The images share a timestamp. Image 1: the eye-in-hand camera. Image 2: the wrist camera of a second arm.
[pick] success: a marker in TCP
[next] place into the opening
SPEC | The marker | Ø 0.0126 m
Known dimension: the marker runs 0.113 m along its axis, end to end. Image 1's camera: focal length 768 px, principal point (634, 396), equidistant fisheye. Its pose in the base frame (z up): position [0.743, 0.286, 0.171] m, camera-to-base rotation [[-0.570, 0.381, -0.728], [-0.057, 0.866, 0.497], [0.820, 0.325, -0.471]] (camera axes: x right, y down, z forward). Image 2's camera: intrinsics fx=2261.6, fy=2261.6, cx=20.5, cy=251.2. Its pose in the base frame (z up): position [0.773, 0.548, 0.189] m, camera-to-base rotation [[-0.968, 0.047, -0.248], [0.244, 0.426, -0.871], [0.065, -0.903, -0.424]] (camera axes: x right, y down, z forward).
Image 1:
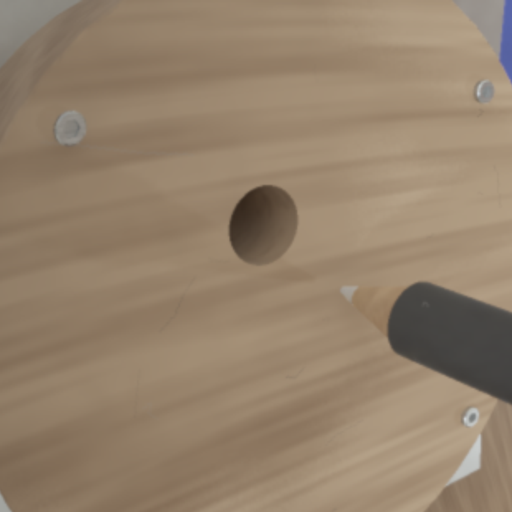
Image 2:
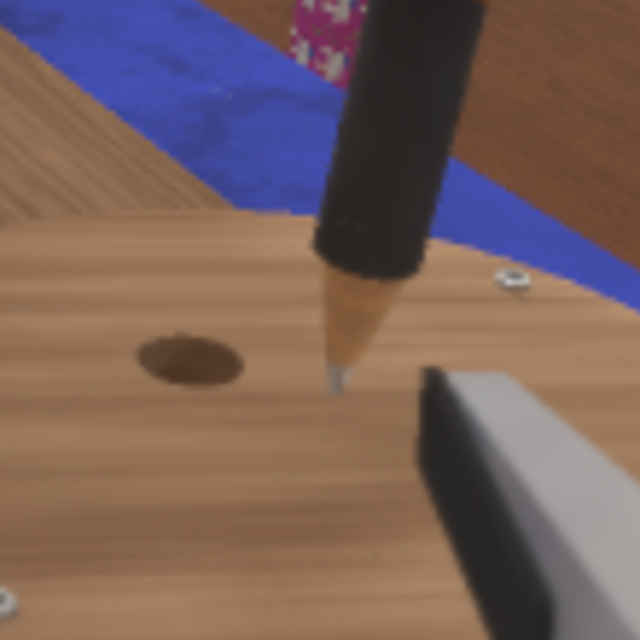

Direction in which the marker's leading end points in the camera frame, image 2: [-0.14, 0.88, 0.44]
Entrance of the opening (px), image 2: (190, 360)
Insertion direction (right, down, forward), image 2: [-0.07, 0.90, 0.42]
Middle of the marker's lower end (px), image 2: (333, 393)
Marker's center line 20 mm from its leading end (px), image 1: (423, 322)
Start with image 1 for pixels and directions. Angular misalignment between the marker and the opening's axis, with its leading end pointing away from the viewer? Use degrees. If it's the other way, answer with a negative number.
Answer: -5
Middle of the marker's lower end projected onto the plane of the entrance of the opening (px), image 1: (334, 286)
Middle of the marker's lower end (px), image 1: (343, 290)
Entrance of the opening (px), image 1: (264, 225)
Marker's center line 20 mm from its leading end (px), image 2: (370, 241)
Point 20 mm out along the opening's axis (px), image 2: (206, 210)
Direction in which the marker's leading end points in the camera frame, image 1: [-0.85, -0.34, 0.40]
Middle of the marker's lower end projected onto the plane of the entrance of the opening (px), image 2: (330, 413)
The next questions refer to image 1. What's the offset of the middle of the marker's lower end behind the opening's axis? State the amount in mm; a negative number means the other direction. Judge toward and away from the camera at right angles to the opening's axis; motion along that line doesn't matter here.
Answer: +18.5
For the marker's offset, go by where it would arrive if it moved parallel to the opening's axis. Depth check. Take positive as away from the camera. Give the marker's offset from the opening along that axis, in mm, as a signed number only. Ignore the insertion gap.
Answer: +18.5
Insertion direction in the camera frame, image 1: [-0.82, -0.32, 0.47]
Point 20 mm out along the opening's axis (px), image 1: (332, 249)
